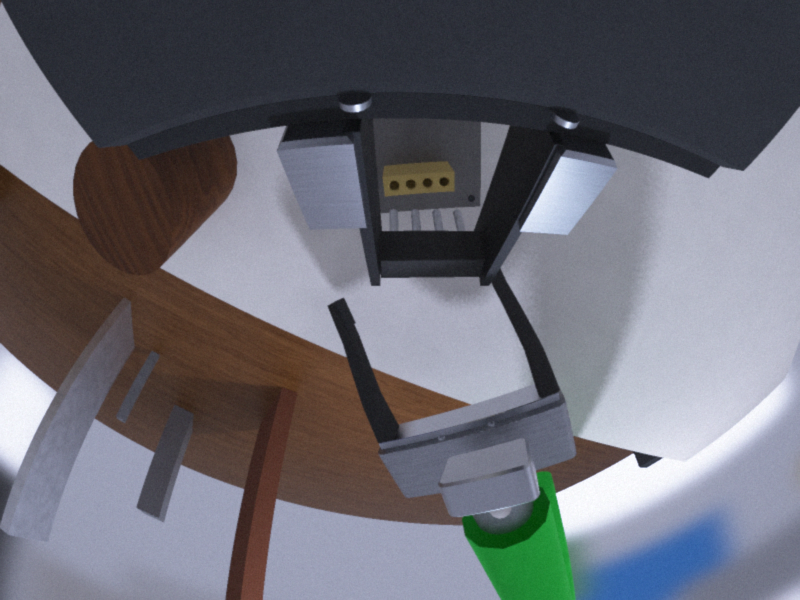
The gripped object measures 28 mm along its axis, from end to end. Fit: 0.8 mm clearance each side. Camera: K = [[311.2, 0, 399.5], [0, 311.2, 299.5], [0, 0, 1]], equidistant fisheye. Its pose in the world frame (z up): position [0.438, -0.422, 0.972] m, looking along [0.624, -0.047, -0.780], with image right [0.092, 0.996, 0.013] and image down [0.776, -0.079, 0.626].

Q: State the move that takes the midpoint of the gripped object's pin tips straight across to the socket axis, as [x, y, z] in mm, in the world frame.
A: [-0.2, 0.0, 0.0]
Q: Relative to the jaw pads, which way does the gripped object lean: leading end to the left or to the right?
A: left
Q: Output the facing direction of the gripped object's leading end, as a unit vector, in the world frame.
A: [-0.30, 0.01, -0.95]
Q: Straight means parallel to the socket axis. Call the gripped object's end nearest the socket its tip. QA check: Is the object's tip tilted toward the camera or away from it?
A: The tip is tilted 17° toward the camera.
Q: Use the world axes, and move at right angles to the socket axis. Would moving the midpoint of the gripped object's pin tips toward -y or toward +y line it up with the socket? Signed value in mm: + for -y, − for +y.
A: 0.0
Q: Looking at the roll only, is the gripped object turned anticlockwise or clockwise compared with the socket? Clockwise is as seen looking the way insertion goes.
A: clockwise
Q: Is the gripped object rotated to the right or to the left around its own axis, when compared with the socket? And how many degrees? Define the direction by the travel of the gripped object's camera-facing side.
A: 5° right
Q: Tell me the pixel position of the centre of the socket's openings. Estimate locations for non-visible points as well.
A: (419, 183)
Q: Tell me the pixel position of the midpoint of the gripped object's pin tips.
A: (425, 212)
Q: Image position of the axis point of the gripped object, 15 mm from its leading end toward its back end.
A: (429, 240)
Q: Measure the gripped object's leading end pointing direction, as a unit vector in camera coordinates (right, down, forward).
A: [-0.03, -0.83, 0.56]
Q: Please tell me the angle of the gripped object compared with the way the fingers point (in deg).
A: 77
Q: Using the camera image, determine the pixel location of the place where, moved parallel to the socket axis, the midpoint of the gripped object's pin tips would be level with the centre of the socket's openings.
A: (419, 184)
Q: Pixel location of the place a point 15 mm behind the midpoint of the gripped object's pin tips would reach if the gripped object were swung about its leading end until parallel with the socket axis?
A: (429, 229)
